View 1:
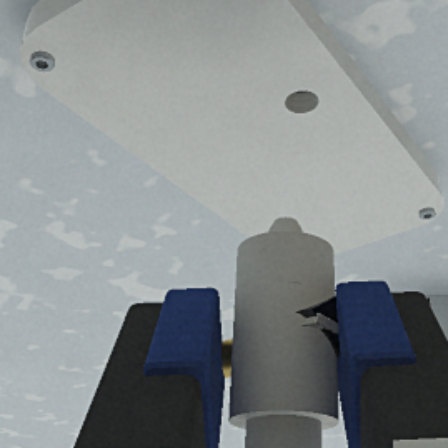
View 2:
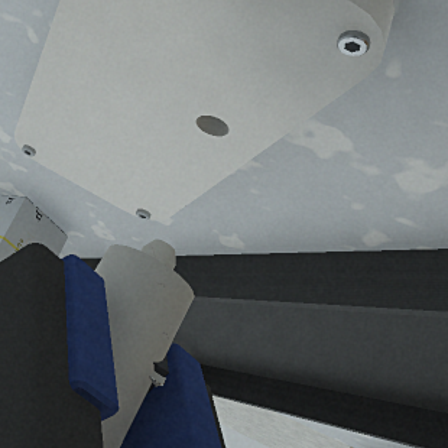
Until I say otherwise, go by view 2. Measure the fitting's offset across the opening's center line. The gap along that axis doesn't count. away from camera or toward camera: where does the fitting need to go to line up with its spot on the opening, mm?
away from camera, 7.1 mm

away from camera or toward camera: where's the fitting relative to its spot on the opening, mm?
toward camera, 7.1 mm

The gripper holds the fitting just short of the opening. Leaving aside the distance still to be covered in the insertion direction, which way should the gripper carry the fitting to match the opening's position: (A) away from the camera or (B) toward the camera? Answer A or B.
A

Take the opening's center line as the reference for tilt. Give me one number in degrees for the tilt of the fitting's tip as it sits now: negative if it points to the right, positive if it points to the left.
-6°

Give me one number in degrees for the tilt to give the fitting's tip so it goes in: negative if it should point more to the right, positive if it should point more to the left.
+6°
